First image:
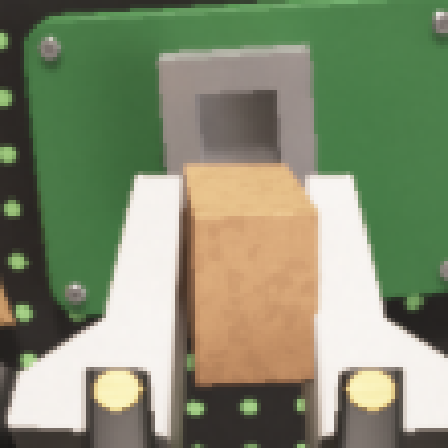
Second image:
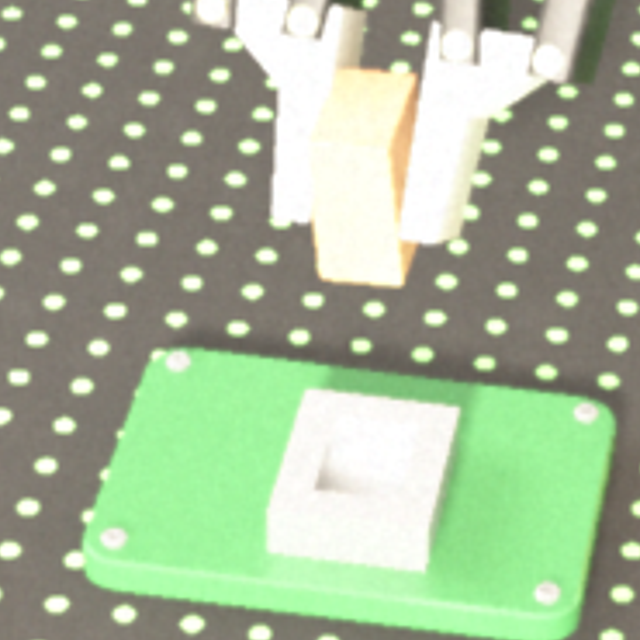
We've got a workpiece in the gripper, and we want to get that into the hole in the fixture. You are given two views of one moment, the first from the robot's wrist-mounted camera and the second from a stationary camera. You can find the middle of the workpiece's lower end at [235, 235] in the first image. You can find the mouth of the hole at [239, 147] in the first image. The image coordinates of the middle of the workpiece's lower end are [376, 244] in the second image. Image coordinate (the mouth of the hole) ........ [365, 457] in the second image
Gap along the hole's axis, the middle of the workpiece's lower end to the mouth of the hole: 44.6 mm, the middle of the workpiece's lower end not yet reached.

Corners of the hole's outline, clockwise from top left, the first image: [195, 94], [276, 89], [283, 199], [204, 204]
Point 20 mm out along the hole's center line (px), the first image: [239, 178]
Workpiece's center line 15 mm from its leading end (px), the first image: [245, 266]
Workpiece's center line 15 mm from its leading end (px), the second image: [368, 173]
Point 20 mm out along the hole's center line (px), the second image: [368, 365]
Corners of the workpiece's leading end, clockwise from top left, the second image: [351, 203], [429, 210], [402, 286], [321, 279]
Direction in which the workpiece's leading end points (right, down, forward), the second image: [0.02, 0.77, 0.63]
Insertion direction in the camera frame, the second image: [-0.09, 0.81, 0.58]
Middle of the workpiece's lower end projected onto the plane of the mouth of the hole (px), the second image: [369, 454]
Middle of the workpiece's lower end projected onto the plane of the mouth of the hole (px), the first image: [237, 152]

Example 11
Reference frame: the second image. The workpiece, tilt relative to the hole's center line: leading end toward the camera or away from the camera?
Away

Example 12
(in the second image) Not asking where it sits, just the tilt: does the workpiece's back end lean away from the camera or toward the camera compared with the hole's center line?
Toward

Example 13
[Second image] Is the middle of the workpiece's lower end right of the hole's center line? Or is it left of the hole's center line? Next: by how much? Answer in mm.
Right, 0.7 mm

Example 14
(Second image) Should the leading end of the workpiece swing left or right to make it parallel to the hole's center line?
Left

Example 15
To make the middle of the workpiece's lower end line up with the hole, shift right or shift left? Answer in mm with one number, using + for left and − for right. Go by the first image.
-0.5

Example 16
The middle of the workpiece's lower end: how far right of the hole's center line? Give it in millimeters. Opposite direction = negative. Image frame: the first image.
-0.5

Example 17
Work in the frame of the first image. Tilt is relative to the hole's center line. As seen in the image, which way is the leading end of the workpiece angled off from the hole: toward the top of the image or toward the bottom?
bottom

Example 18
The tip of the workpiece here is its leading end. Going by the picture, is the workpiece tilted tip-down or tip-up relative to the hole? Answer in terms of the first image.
tip-down
